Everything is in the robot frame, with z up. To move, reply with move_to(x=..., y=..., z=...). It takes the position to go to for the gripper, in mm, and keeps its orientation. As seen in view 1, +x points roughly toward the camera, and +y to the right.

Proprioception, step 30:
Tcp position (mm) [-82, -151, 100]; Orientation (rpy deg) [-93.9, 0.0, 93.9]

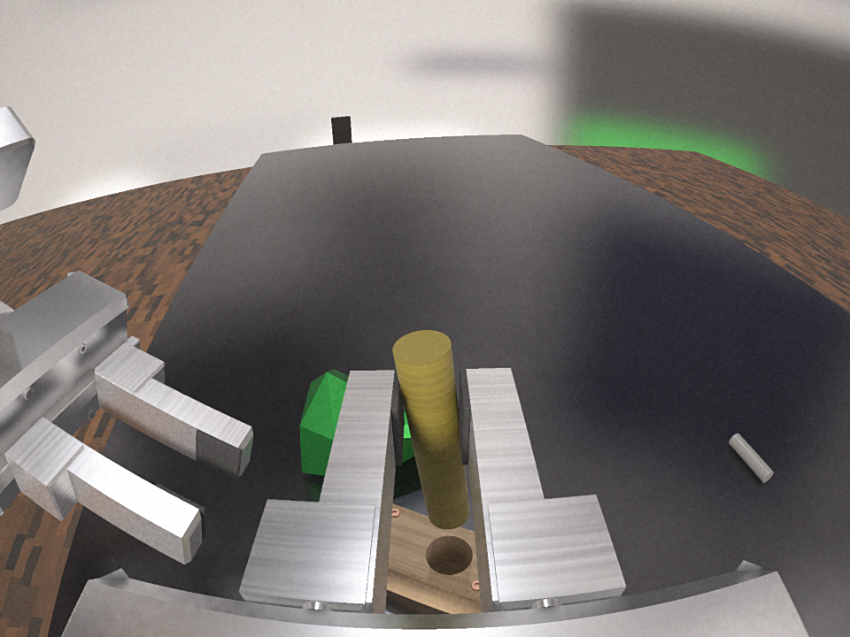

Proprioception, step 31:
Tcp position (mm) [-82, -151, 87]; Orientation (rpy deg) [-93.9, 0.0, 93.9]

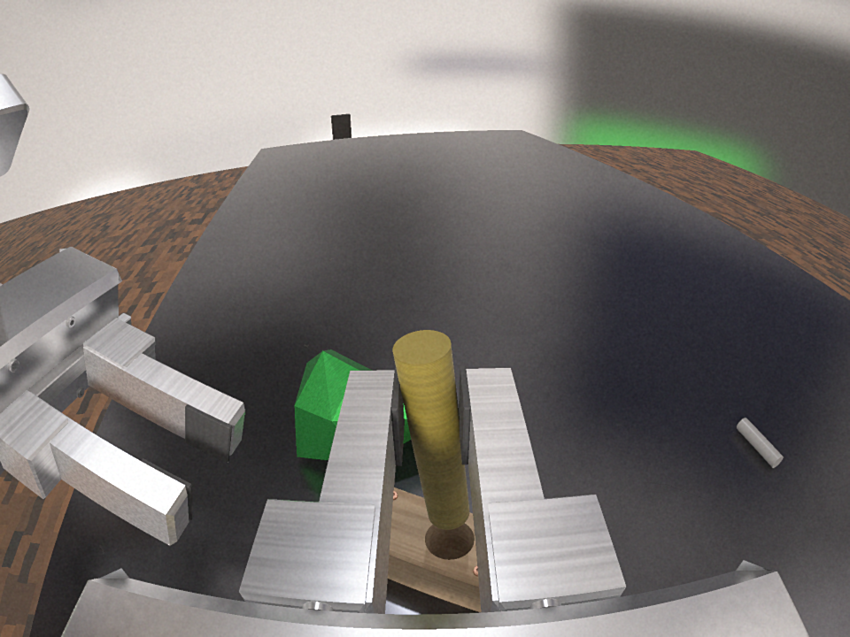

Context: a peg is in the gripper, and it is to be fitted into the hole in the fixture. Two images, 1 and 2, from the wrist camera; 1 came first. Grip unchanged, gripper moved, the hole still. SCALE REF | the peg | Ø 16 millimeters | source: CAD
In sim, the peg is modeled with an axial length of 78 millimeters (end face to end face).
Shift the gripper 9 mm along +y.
move_to(x=-82, y=-142, z=87)

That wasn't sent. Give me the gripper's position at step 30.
[-82, -151, 100]
